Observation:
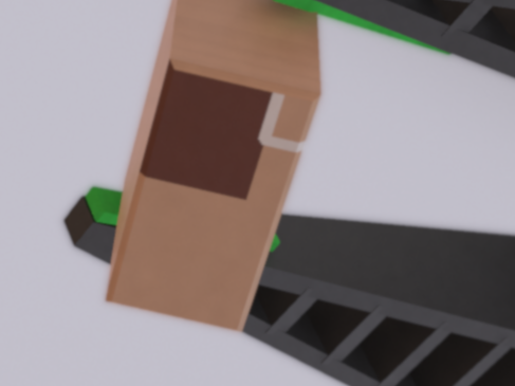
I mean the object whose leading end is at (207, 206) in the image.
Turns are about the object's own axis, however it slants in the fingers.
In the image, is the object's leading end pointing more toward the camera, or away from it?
Toward

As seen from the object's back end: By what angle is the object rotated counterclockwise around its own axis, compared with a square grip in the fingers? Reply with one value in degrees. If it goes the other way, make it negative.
-20
